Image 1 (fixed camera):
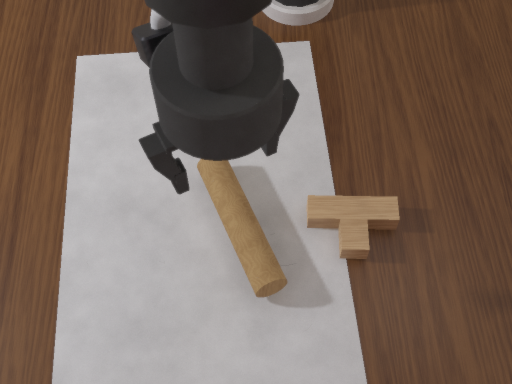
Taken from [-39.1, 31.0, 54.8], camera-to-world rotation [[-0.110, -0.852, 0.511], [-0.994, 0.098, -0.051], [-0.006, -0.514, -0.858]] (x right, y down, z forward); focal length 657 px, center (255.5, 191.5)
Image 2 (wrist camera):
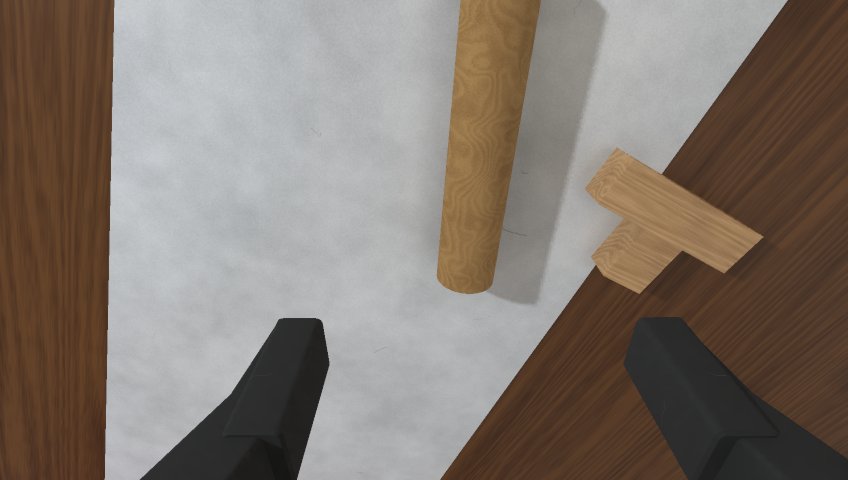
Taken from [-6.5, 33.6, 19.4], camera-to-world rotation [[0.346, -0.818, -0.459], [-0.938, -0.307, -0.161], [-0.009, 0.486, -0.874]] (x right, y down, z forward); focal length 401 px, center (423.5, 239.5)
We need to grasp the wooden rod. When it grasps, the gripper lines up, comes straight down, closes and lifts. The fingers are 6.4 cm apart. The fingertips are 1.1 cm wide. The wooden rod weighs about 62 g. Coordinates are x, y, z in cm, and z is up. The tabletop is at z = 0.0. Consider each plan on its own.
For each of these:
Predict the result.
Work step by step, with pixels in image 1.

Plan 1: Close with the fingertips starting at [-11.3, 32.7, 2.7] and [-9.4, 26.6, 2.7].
Open fingertips: [206, 227] and [271, 203]
Their height above the table: 2.7 cm
Way in: clear.
The fingers overlap it by 0.4 cm from their tips.
They meet a corner or a slope.
That's too steep for friction to hold.
Answer: It slips out of the fingers as they lift.

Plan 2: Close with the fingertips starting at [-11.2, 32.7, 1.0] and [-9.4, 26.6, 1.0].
Open fingertips: [207, 236] and [271, 211]
Their height above the table: 1.0 cm
Way in: clear.
The fingers overlap it by 2.1 cm from their tips.
Width at the pads: 2.9 cm
Once gripped, the pads press on it head-on.
Weight: about 62 g
Center of mass: [239, 221], 0.1 cm horizontally from the middle of where it's gripped
The pads can hold that.
Answer: It's held firmly, and lifts cleanly.

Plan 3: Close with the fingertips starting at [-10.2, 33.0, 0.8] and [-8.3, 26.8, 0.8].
Open fingertips: [203, 226] and [266, 203]
Their height above the table: 0.8 cm
Way in: clear.
The fingers overlap it by 2.2 cm from their tips.
Width at the pads: 3.0 cm
Once gripped, the pads press on it head-on.
Weight: about 62 g
Center of mass: [239, 221], 1.2 cm horizontally from the middle of where it's gripped
The pads can hold that.
Answer: It's held firmly, and lifts cleanly.

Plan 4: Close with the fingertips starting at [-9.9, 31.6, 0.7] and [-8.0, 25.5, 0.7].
Open fingertips: [217, 223] and [280, 200]
Their height above the table: 0.7 cm
Way in: clear.
The fingers overlap it by 2.3 cm from their tips.
Width at the pads: 2.9 cm
Once gripped, the pads press on it head-on.
Weight: about 62 g
Center of mass: [239, 221], 1.0 cm horizontally from the middle of where it's gripped
The pads can hold that.
Answer: It's held firmly, and lifts cleanly.

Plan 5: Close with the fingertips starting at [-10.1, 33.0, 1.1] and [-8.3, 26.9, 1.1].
Open fingertips: [202, 225] and [266, 201]
Their height above the table: 1.1 cm
Way in: clear.
The fingers overlap it by 1.9 cm from their tips.
Width at the pads: 2.9 cm
Once gripped, the pads press on it head-on.
Weight: about 62 g
Center of mass: [239, 221], 1.2 cm horizontally from the middle of where it's gripped
The pads can hold that.
Answer: It's held firmly, and lifts cleanly.

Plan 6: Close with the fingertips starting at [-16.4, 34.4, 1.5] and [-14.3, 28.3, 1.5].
Open fingertips: [191, 287] and [258, 259]
Their height above the table: 1.5 cm
Way in: a finger hits the wooden rod at [256, 246].
Answer: A finger hits the wooden rod on the way in.

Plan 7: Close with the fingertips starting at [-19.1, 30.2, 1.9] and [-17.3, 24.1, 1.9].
Open fingertips: [242, 310] and [310, 283]
Their height above the table: 1.9 cm
Way in: clear.
Between the pads: nothing. They close 0.5 cm to the side of it.
Answer: The fingers miss it, and close on air.

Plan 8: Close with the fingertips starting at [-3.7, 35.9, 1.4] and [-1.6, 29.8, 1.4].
Open fingertips: [168, 168] and [228, 145]
Their height above the table: 1.4 cm
Way in: clear.
Between the pads: nothing. They close 0.6 cm to the side of it.
Answer: The fingers miss it, and close on air.
